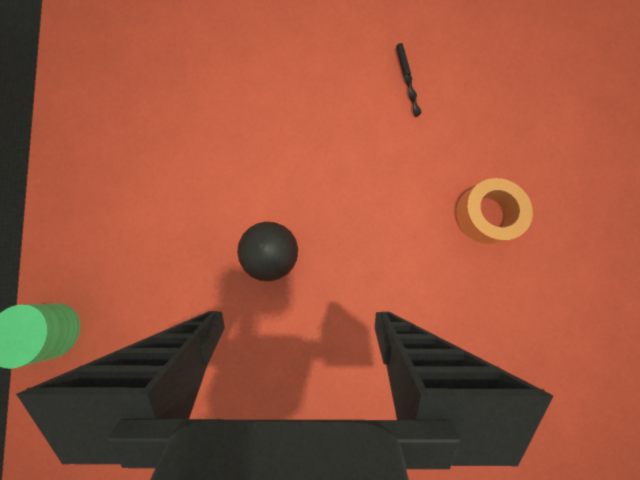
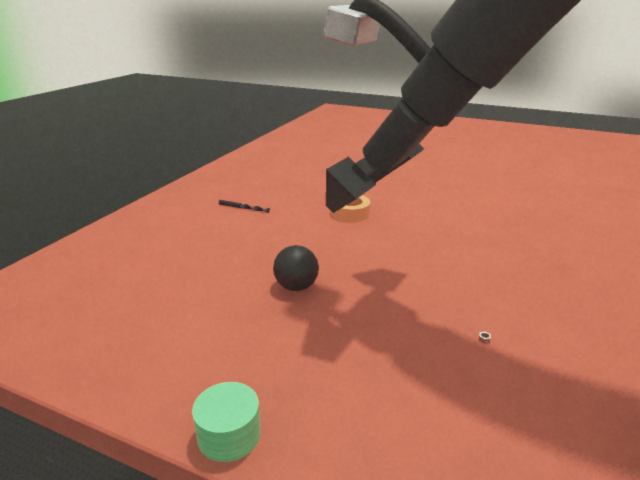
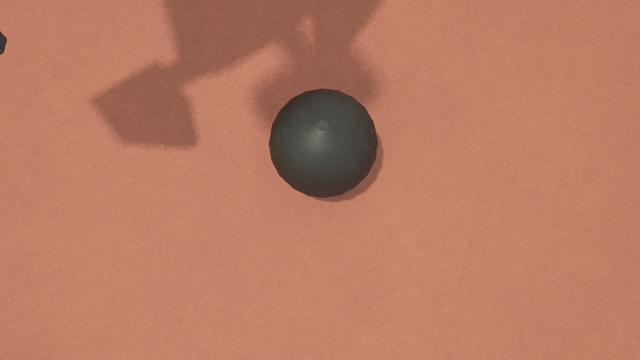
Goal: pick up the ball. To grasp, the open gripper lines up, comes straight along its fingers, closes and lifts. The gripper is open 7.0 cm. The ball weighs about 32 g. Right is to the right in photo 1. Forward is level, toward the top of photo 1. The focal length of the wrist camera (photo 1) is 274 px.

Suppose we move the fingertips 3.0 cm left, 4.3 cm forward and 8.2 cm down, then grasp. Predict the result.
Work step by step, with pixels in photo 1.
Open fingertips: (225, 252) and (314, 253)
Their height above the table: 2.0 cm
Way in: clear.
The fingers overlap it by 2.5 cm from their tips.
Width at the pads: 4.6 cm
Once gripped, the pads press on it head-on.
Weight: about 32 g
Center of mass: (268, 251)
The pads can hold that.
Answer: It's held firmly, and lifts cleanly.

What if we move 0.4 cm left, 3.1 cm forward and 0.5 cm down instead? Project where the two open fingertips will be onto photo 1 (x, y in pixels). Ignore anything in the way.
(224, 255) and (363, 255)

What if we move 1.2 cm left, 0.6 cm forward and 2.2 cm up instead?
(174, 307) and (354, 307)
